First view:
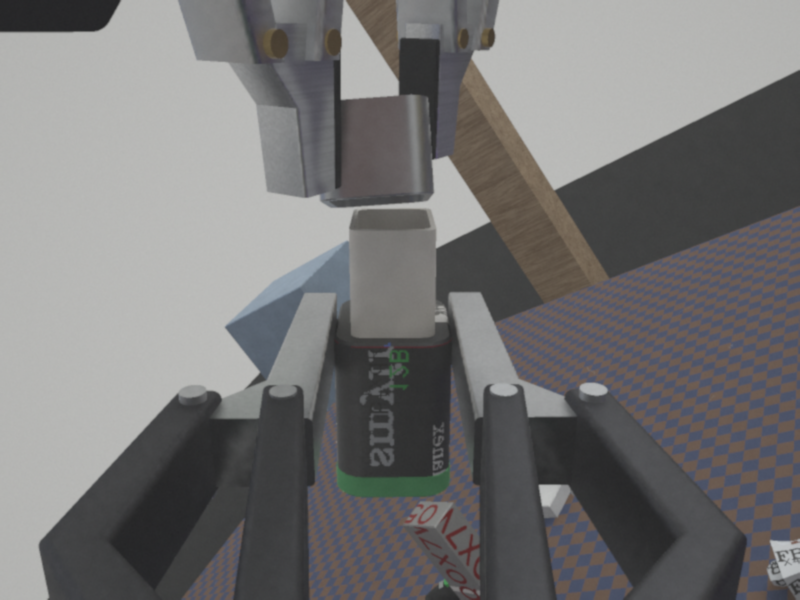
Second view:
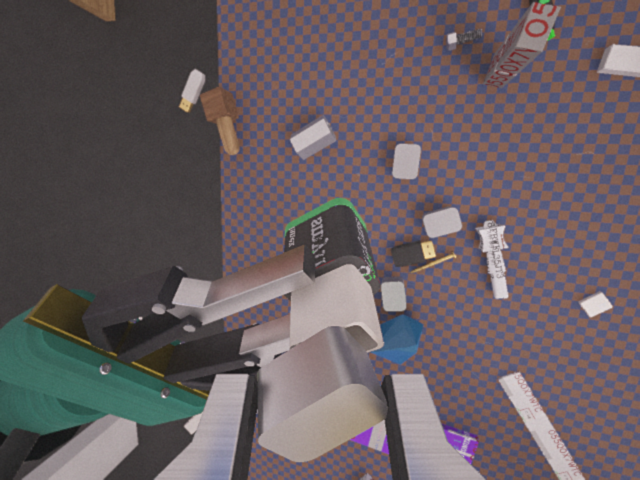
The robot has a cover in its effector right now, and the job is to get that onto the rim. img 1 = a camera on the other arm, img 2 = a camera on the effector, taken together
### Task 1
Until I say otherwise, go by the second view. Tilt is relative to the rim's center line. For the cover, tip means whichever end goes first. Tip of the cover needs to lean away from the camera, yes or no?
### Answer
No
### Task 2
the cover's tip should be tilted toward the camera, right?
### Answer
yes
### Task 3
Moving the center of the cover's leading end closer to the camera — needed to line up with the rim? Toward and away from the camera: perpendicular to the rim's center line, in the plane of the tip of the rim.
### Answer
yes
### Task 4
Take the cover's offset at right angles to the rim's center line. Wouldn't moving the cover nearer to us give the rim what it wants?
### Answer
Yes
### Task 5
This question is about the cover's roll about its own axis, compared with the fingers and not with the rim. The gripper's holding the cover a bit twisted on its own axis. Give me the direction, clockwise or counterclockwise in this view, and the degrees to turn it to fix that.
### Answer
Clockwise, 33°
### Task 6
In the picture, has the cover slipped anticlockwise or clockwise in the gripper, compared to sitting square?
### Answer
anticlockwise
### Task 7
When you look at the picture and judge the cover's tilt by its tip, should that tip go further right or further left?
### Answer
The tip should go further right.
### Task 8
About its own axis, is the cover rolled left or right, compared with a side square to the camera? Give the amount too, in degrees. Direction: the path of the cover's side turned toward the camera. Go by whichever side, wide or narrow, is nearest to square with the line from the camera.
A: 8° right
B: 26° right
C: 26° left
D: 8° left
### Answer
C
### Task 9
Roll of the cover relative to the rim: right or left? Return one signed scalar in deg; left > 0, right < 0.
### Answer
0
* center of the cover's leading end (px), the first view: (378, 201)
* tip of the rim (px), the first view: (392, 218)
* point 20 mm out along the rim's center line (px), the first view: (392, 129)
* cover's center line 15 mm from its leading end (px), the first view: (373, 132)
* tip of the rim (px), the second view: (336, 347)
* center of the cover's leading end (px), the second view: (313, 364)
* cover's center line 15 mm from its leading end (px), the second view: (323, 410)
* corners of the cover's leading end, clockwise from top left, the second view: (249, 373), (336, 319), (372, 356), (294, 402)
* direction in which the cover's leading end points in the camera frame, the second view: [-0.20, -0.50, 0.84]
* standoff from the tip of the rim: 0.52 cm
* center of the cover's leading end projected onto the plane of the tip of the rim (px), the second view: (313, 349)
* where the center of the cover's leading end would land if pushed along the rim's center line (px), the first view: (378, 224)
